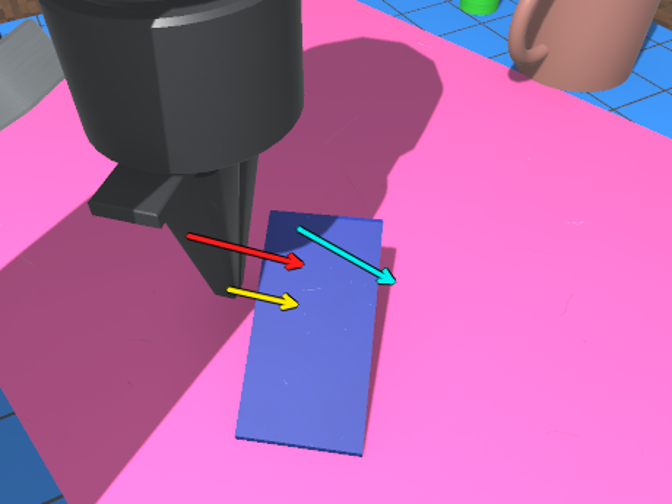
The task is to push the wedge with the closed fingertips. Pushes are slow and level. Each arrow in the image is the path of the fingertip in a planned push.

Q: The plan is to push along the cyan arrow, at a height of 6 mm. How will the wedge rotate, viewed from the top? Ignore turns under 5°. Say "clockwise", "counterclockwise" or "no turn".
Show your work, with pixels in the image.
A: The push goes from [299, 229] to [392, 281].
In the image, it goes mostly right.
The center of mass is at [317, 309]. Projected to the push's height, it's at [317, 320].
The push's line passes above the center of mass.
Pushing right, above the center of mass, turns it clockwise.
Answer: clockwise
